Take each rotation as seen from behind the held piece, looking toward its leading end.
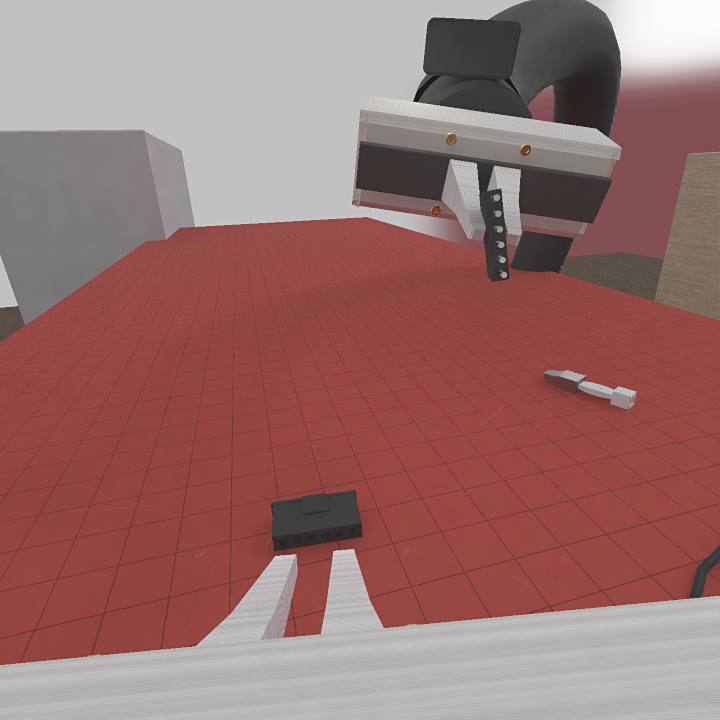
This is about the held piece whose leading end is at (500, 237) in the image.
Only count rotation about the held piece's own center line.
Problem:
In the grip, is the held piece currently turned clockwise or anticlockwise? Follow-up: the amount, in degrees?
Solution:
19° clockwise
